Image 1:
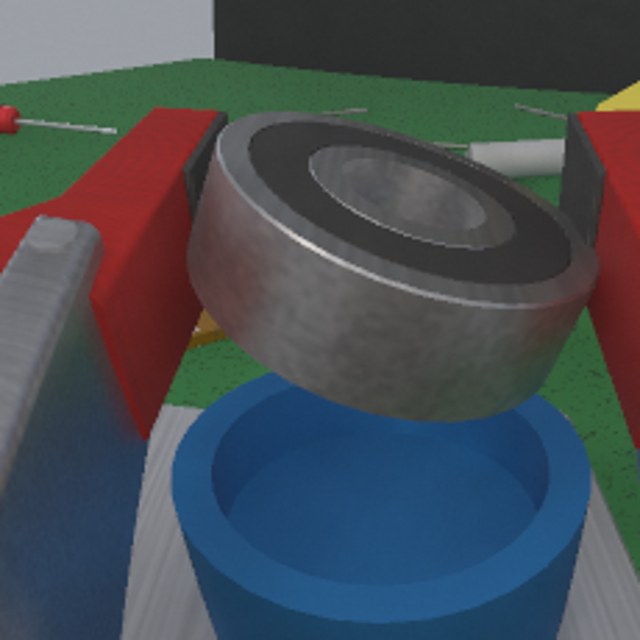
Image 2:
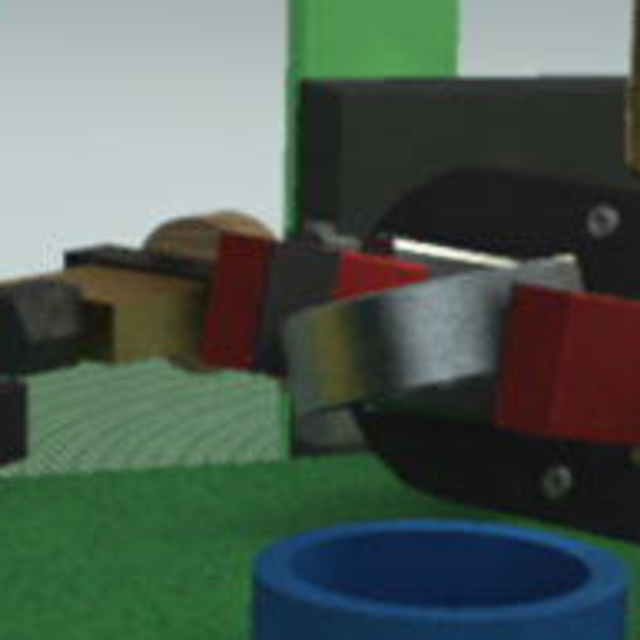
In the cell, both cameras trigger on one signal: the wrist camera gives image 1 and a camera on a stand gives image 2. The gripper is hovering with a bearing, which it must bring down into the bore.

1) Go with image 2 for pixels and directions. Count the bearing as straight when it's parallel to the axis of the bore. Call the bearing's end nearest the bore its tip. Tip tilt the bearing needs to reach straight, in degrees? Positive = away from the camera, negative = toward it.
+14°

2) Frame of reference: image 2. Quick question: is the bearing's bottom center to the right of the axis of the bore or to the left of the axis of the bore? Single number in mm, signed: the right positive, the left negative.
0.0

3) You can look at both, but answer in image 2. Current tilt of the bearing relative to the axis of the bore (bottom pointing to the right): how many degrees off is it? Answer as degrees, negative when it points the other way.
+14

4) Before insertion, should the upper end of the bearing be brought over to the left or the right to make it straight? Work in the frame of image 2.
right
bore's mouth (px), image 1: (380, 460)
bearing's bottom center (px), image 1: (375, 292)
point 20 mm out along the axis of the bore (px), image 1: (376, 340)
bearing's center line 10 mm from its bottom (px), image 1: (403, 218)
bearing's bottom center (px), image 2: (446, 384)
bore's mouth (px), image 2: (440, 567)
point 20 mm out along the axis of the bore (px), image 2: (445, 430)
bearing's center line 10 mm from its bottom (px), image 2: (432, 314)
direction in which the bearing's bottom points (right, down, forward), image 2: [0.21, 0.98, 0.02]
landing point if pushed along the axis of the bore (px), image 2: (440, 567)
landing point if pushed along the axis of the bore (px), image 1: (380, 460)

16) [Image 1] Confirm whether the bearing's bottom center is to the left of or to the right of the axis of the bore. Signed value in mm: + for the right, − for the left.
0.0
